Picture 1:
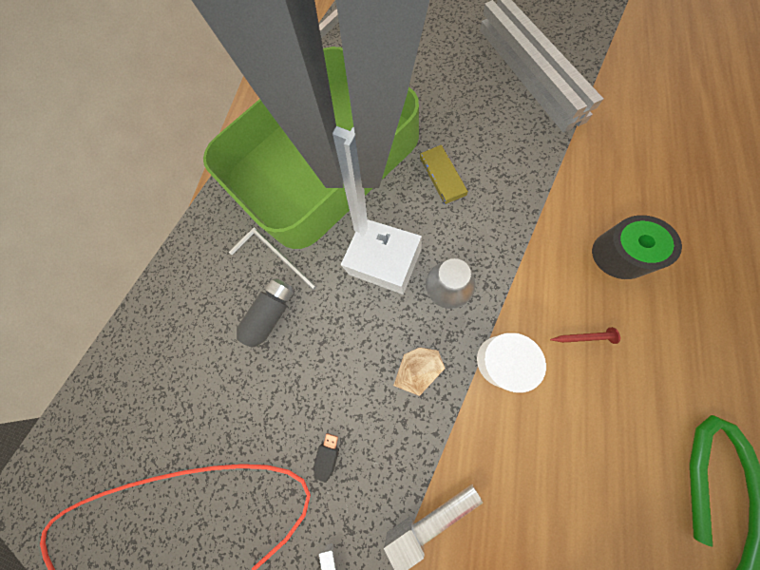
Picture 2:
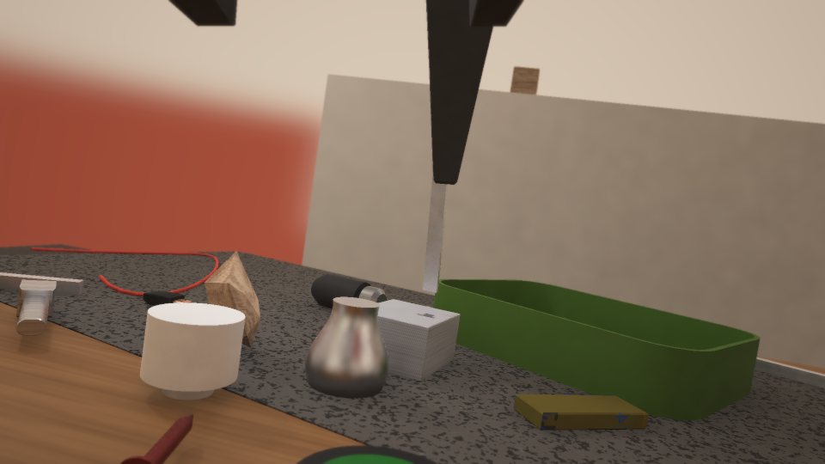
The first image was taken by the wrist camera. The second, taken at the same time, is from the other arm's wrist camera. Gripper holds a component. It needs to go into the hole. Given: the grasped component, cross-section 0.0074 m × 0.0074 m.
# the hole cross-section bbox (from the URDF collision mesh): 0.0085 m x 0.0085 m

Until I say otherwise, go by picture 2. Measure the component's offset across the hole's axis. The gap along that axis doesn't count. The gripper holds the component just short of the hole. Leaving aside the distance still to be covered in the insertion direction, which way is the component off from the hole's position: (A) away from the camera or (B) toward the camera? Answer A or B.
A
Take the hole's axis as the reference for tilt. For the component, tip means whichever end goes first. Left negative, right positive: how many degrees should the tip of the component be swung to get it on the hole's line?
-3.2°
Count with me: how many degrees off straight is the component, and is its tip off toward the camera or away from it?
8.7 degrees, away from the camera.
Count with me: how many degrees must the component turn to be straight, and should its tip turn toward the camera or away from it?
8.7 degrees, toward the camera.
